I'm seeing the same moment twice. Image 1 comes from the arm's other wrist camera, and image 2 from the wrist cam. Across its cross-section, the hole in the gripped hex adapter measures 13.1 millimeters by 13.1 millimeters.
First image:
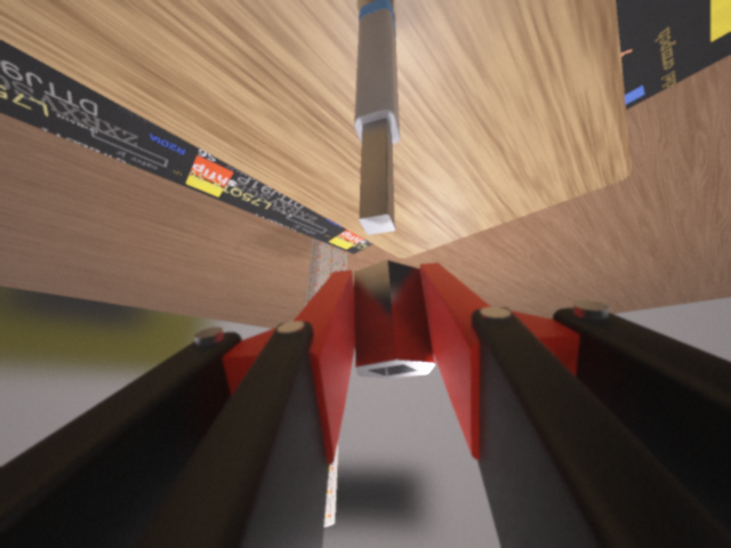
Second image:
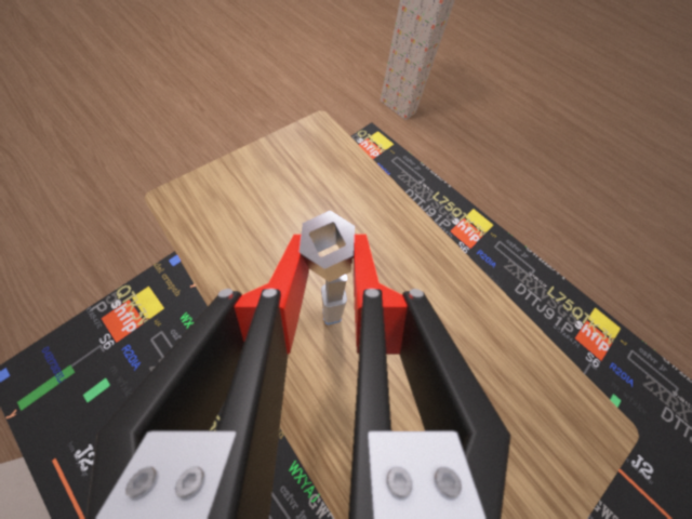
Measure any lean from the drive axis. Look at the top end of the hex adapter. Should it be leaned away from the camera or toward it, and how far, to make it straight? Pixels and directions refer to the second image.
Away from the camera, 7 degrees
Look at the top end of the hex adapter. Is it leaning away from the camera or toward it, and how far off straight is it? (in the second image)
Toward the camera, 7 degrees
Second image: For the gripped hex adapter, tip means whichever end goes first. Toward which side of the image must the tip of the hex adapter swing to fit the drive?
Left
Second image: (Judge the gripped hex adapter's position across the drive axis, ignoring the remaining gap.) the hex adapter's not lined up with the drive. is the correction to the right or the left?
to the right
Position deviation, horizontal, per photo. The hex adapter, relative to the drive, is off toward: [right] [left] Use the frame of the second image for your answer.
Left
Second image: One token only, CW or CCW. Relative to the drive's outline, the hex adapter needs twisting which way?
CW
